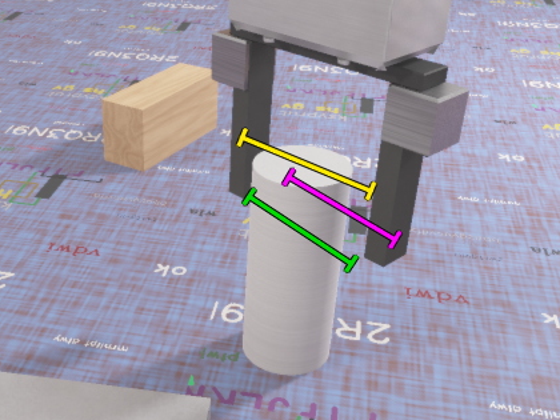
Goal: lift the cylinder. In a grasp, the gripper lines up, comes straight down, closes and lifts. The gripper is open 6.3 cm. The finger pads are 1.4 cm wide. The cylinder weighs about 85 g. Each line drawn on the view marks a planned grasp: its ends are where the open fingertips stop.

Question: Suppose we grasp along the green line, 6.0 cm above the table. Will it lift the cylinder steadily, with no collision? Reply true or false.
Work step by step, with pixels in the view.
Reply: Open fingertips: (249, 196) and (351, 263)
Way in: clear.
The fingers overlap it by 2.7 cm from their tips.
Width at the pads: 3.6 cm
Once gripped, the pads press on it head-on.
Weight: about 85 g
Center of mass: (293, 262), 0.0 cm horizontally from the middle of where it's gripped
The pads can hold that.
Answer: true
